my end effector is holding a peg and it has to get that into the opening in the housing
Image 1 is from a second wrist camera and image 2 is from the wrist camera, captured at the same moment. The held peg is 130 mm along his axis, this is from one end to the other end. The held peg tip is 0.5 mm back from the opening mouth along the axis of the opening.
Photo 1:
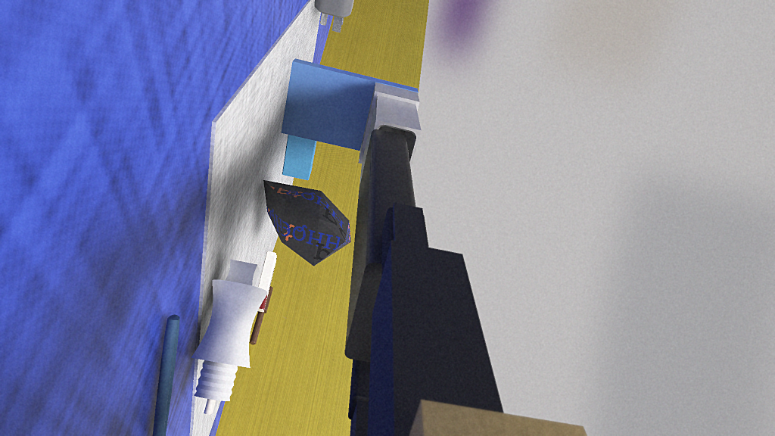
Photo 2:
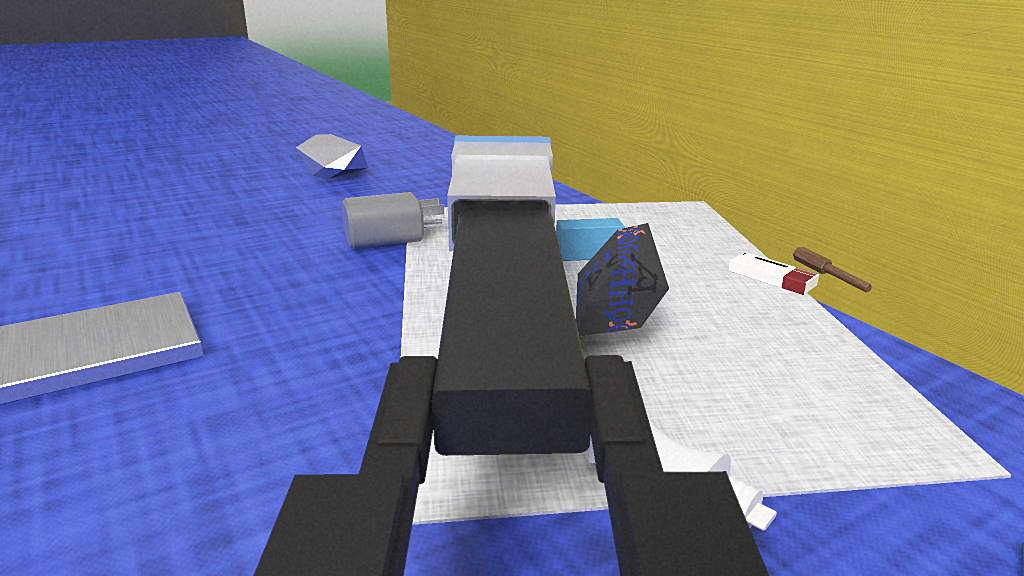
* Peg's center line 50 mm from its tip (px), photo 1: [382, 206]
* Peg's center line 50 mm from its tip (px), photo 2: [507, 283]
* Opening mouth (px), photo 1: [389, 163]
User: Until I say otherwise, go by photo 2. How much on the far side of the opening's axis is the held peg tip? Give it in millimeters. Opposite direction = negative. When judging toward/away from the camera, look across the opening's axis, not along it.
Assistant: +3.3
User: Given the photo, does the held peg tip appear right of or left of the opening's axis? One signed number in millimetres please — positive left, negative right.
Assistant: -1.7
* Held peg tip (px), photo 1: [382, 165]
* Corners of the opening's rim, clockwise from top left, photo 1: [379, 125], [415, 133], [397, 199], [363, 191]
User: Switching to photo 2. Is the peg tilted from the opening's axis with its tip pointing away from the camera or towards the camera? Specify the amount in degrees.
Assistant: Away, 1°
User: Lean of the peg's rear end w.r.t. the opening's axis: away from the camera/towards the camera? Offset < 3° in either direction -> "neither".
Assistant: neither
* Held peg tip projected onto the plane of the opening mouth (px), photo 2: [505, 231]
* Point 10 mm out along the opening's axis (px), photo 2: [501, 233]
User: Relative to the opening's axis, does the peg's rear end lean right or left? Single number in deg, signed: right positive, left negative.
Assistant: +1
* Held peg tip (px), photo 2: [505, 232]
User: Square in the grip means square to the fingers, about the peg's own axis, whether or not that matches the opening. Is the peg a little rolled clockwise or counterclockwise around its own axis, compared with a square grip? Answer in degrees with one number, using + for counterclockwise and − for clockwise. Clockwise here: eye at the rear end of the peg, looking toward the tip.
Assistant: 0
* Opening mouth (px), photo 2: [501, 224]
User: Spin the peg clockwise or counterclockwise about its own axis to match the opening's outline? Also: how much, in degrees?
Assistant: Clockwise, 1°
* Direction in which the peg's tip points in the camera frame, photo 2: [-0.04, -0.42, 0.91]
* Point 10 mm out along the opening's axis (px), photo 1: [389, 170]
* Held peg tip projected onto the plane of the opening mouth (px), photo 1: [382, 165]
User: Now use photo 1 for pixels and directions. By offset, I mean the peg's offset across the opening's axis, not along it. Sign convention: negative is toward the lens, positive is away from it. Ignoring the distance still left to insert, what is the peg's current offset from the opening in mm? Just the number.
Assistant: 0.9
